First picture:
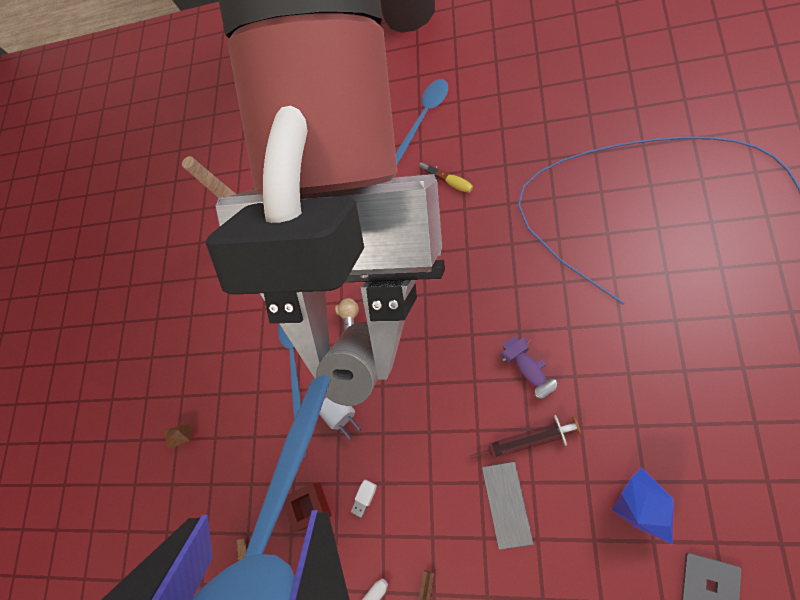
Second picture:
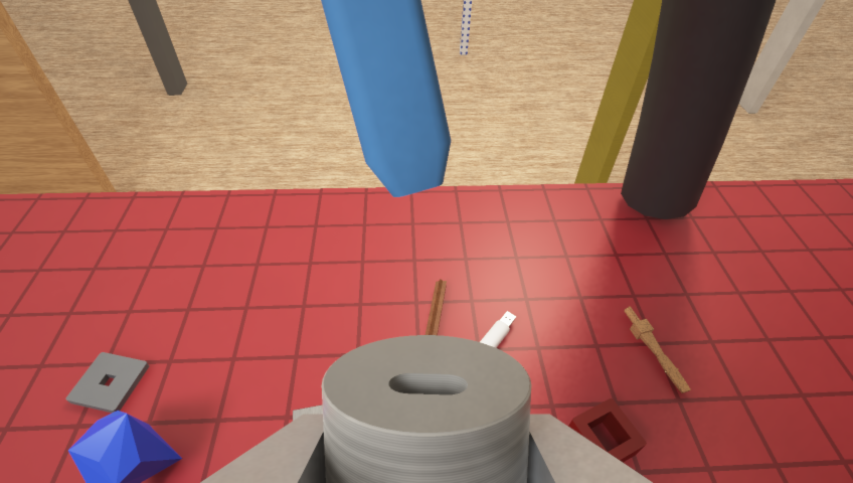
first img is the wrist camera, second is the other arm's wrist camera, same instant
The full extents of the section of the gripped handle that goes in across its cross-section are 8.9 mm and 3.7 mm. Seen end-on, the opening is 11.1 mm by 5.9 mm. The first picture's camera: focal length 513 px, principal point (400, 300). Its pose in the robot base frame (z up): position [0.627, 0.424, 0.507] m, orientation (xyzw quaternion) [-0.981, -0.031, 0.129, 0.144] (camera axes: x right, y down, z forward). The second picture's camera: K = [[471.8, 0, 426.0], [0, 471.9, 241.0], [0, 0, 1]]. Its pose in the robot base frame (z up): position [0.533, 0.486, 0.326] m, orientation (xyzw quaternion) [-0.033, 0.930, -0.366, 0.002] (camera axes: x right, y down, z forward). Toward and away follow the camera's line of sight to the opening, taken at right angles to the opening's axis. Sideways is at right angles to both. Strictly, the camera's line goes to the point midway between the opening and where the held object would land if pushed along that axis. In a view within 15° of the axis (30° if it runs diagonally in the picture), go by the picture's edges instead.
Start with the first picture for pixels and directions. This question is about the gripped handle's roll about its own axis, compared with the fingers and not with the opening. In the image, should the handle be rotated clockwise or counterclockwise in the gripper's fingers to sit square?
clockwise

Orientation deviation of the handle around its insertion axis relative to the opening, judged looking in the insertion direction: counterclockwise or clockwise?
counterclockwise

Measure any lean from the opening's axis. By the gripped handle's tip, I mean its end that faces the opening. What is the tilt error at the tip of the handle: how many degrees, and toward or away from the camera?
14° away from the camera

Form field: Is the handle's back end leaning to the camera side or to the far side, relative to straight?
The back end leans 14° to the camera side.

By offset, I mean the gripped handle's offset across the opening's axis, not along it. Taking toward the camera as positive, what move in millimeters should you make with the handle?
-10.7 mm

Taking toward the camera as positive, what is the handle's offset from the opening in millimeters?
10.7 mm

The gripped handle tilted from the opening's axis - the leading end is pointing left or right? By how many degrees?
6 degrees left

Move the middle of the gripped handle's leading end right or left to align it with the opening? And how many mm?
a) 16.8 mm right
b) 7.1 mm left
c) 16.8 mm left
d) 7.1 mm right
d

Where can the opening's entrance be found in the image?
(342, 374)

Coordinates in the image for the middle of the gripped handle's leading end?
(321, 378)

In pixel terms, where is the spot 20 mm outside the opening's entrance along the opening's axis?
(329, 394)

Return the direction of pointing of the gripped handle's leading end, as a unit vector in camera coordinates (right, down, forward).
[-0.02, -0.20, 0.98]

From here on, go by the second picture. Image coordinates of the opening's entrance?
(428, 383)

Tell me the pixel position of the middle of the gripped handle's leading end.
(418, 189)

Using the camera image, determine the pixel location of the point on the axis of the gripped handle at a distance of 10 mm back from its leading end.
(393, 89)

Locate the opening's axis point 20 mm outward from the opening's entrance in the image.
(428, 243)

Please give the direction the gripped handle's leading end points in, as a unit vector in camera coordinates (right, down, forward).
[0.23, 0.93, 0.30]

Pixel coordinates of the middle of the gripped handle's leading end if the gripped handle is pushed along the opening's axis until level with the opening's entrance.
(418, 438)

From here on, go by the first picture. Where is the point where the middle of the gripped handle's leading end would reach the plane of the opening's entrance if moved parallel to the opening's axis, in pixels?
(341, 351)

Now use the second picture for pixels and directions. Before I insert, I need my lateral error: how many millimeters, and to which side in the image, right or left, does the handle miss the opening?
1.2 mm, left
